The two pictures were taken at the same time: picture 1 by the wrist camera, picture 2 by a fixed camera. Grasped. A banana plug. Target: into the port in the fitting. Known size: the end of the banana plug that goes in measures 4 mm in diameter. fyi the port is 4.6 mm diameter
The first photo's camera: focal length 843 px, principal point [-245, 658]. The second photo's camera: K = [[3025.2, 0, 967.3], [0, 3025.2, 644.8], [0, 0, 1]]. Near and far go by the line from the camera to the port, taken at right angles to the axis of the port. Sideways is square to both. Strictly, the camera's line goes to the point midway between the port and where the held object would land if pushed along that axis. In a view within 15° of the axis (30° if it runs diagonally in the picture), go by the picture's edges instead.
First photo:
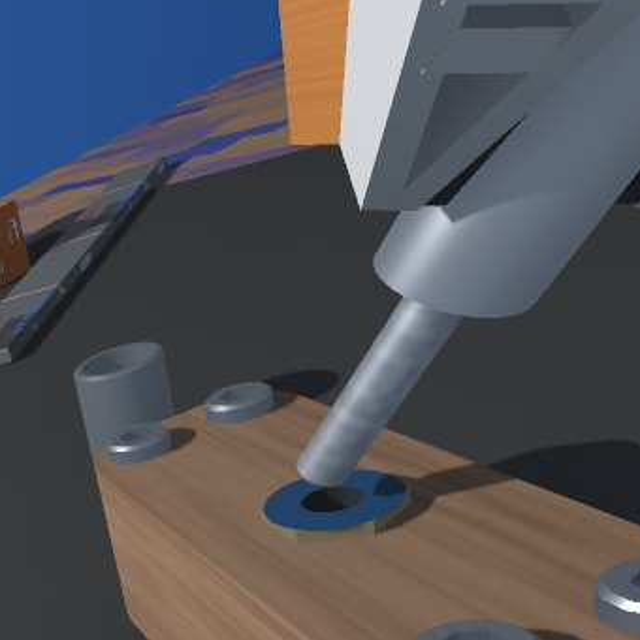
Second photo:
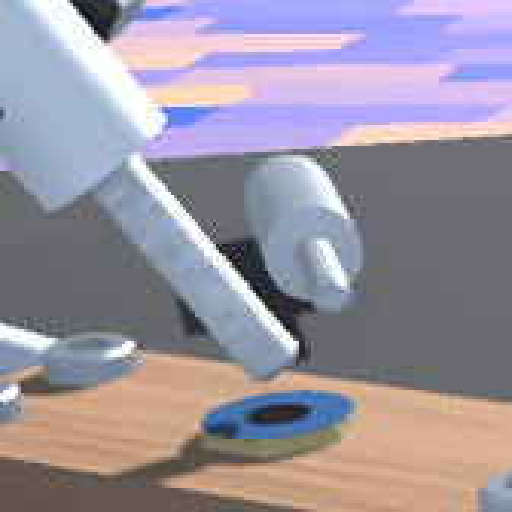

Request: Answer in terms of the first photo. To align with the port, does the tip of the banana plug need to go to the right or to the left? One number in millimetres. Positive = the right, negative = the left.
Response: 0.9
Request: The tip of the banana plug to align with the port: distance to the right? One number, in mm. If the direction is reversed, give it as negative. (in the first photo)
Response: 0.9
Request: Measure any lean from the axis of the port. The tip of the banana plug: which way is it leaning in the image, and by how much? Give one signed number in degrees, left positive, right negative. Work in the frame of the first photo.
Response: 29°
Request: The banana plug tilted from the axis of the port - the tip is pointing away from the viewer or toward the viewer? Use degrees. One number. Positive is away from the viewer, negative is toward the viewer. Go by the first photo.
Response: 13
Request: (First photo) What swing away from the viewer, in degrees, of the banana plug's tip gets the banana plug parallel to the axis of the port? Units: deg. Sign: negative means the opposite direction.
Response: -13
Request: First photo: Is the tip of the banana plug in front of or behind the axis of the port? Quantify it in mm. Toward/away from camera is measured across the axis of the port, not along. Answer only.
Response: In front, 0.8 mm
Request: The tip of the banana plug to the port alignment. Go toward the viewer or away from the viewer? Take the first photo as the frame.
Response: Away
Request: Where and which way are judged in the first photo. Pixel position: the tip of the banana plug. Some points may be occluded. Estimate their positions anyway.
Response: [317, 475]
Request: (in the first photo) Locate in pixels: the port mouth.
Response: [332, 499]
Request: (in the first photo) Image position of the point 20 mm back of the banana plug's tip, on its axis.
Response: [472, 248]
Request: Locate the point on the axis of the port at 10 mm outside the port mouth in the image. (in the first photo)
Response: [323, 392]
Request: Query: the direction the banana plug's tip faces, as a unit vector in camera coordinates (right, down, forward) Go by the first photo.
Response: [0.02, 0.59, 0.81]
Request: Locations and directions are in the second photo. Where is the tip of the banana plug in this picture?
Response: [280, 369]
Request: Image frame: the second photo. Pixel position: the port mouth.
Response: [277, 415]
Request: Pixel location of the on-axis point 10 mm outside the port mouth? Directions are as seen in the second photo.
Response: [257, 276]
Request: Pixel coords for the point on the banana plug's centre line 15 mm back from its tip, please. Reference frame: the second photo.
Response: [136, 199]
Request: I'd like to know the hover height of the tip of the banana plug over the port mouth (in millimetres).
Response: 3.0 mm
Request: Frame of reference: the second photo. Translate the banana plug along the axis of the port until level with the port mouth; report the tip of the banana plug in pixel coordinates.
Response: [286, 409]
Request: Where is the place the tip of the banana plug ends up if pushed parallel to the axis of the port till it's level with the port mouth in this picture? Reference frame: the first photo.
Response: [320, 505]
